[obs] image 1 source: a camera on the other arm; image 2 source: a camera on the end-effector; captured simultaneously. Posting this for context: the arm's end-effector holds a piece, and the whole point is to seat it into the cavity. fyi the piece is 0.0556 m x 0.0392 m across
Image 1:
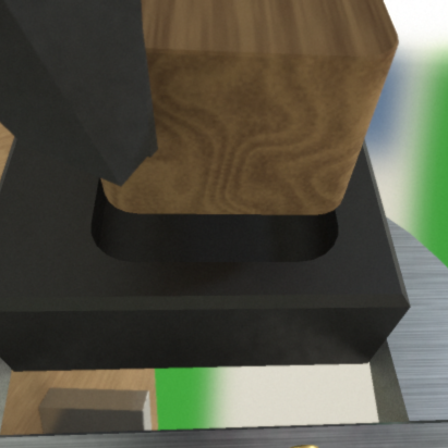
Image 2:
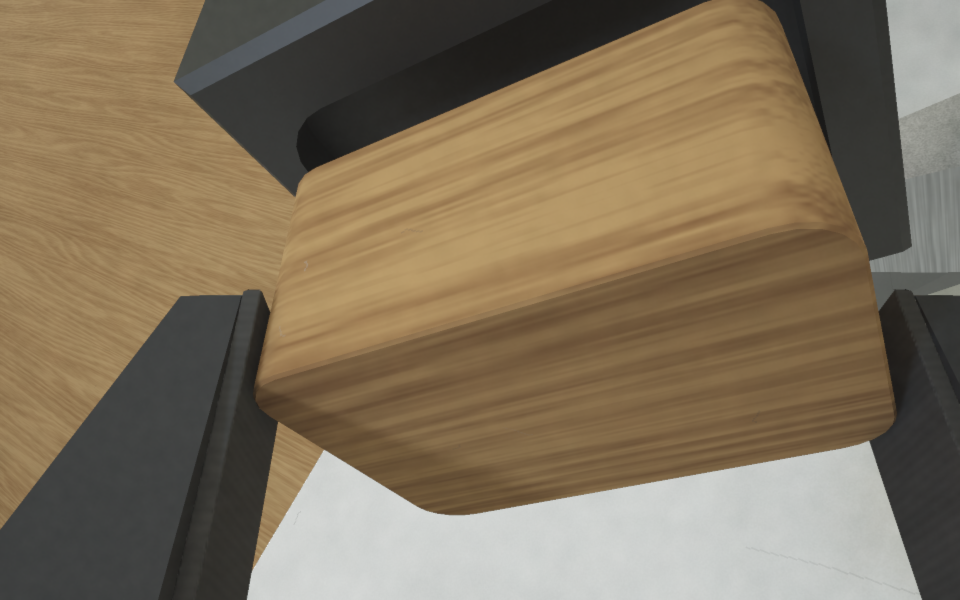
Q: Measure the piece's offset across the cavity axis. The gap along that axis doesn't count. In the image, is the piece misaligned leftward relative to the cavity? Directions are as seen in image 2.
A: Yes
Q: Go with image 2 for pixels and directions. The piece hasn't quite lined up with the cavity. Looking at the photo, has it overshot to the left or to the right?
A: It has overshot to the left.
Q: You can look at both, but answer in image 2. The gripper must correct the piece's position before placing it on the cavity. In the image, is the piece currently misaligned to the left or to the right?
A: To the left
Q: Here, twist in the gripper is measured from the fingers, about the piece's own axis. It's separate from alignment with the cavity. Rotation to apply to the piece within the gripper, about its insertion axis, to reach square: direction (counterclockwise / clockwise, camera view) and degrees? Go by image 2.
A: clockwise, 28°
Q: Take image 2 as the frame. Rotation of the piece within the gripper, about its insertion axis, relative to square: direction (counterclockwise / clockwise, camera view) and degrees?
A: counterclockwise, 28°
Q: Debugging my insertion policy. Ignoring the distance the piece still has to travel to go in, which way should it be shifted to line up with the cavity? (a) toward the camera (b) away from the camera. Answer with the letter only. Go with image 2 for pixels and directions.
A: b
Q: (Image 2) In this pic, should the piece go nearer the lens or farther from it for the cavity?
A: Farther
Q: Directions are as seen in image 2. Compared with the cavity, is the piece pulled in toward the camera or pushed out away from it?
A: Pulled in
